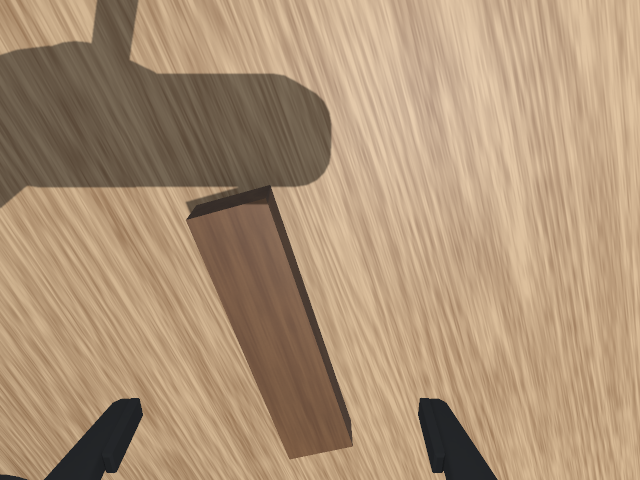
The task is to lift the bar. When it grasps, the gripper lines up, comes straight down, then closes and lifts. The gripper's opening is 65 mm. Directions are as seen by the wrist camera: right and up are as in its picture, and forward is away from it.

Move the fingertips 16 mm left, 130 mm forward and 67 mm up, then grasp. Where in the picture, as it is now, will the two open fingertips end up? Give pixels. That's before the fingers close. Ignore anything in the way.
[206, 185] and [333, 185]

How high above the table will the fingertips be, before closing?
9 mm

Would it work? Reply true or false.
false

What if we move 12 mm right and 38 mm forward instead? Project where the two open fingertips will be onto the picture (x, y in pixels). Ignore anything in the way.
[226, 363] and [432, 363]

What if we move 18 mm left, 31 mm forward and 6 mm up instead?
[122, 348] and [338, 348]

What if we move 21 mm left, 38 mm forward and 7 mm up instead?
[122, 341] and [327, 341]
